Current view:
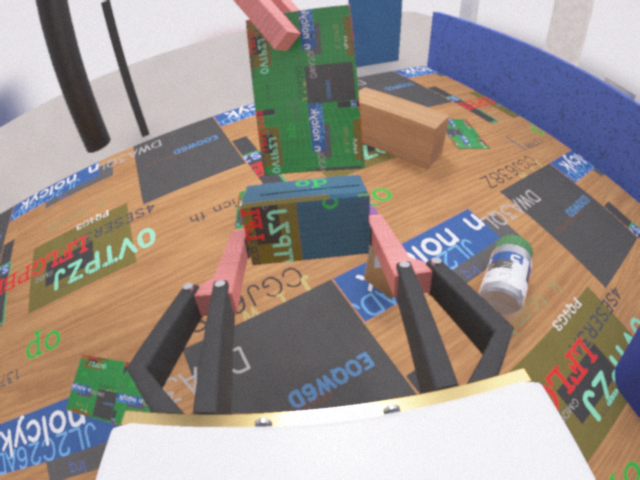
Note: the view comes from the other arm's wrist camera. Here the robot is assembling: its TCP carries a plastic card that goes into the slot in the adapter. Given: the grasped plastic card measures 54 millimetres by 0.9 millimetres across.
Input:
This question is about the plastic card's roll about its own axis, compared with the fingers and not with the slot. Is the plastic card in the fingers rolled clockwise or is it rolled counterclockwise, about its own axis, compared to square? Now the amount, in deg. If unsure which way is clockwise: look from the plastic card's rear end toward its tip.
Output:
counterclockwise, 29 degrees
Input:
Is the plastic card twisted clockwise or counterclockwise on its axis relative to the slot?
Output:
clockwise
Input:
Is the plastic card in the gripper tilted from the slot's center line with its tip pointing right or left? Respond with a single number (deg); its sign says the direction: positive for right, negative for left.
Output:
1
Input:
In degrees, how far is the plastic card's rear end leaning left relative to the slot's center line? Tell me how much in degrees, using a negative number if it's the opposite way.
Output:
1
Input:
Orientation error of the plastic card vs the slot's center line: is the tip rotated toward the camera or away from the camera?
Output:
toward
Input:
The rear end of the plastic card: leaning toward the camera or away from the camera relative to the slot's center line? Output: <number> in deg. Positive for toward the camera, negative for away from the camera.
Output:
-12
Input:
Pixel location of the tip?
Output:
[312, 171]
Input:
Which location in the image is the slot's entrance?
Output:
[309, 189]
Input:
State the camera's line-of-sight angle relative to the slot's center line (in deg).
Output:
65 degrees
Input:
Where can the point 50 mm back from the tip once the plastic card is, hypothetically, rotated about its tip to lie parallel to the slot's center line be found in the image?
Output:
[304, 76]
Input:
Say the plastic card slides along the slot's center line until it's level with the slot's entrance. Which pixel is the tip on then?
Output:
[314, 190]
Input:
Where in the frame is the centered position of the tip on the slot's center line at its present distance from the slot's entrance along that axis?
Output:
[307, 171]
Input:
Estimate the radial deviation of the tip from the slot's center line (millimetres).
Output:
2.8 mm
